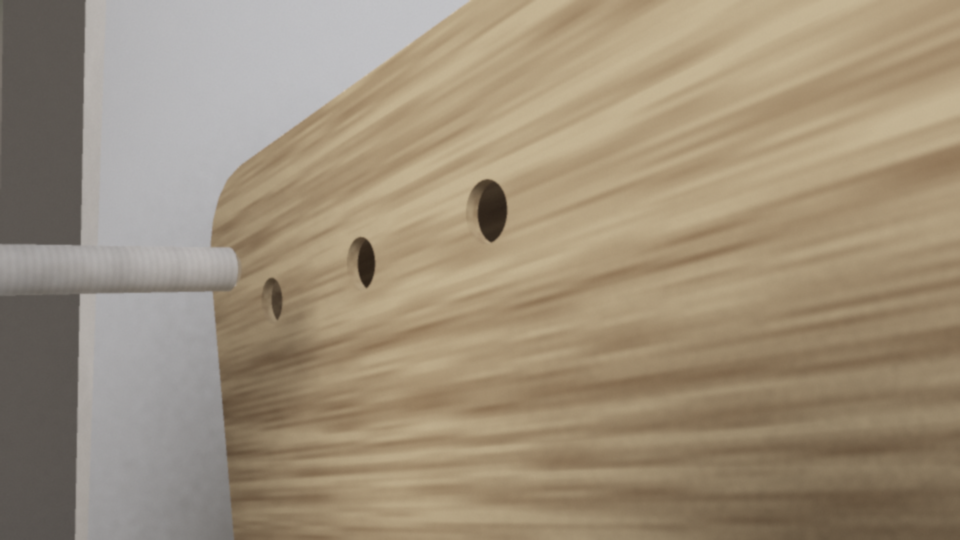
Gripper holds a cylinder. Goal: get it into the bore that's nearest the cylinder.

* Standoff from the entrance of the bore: 15.5 mm
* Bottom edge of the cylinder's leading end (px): (235, 284)
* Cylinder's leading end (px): (235, 269)
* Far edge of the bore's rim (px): (346, 263)
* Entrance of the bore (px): (360, 263)
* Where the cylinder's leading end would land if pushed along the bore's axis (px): (359, 269)
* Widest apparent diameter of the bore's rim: 54 px
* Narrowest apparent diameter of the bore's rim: 28 px

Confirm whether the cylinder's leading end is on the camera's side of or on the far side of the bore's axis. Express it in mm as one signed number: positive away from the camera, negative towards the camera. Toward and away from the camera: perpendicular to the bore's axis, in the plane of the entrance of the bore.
0.2
